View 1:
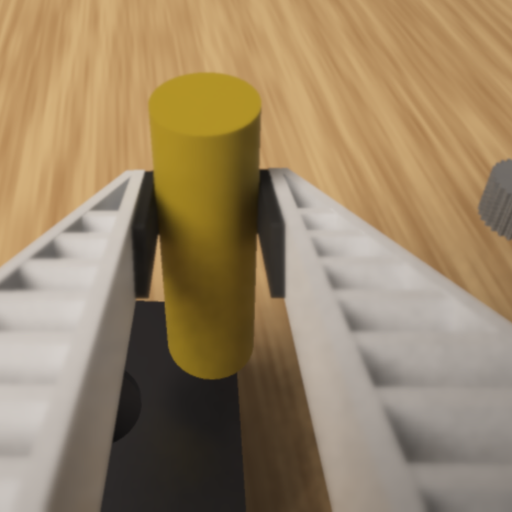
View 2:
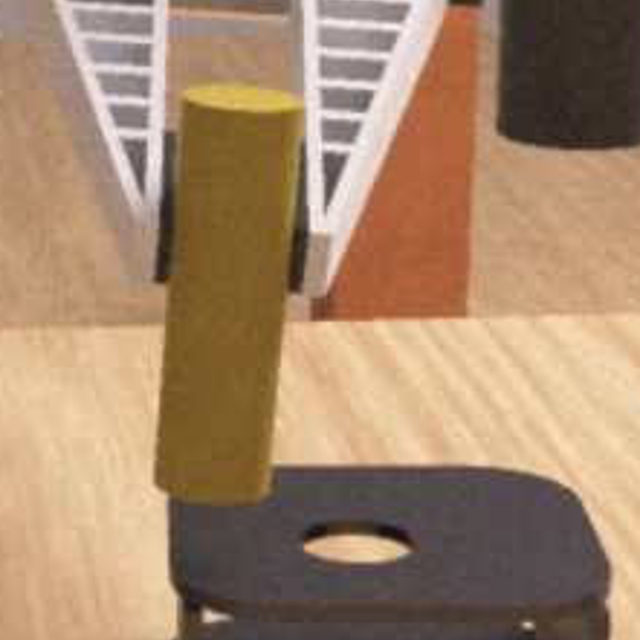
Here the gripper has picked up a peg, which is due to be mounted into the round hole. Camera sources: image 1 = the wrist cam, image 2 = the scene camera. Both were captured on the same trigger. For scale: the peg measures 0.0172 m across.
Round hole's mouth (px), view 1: (98, 402)
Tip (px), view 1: (210, 339)
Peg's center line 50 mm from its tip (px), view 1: (205, 143)
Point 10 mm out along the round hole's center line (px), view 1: (95, 373)
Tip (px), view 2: (211, 484)
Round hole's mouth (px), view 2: (356, 540)
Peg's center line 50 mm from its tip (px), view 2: (238, 153)
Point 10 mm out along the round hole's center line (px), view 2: (358, 478)
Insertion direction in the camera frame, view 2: [0.00, 0.96, 0.28]
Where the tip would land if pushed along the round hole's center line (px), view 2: (210, 557)
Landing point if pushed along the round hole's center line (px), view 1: (207, 373)
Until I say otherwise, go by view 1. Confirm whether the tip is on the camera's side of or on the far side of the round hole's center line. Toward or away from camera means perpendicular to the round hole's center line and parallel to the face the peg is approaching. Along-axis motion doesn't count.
Far side
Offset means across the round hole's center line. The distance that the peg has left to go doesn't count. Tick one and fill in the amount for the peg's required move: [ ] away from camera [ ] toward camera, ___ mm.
Toward camera, 6.4 mm
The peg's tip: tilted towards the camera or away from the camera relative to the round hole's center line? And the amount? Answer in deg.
Towards, 0.1°
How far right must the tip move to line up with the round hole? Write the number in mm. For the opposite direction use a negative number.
-22.6
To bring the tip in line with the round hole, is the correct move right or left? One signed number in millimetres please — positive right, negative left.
-22.6
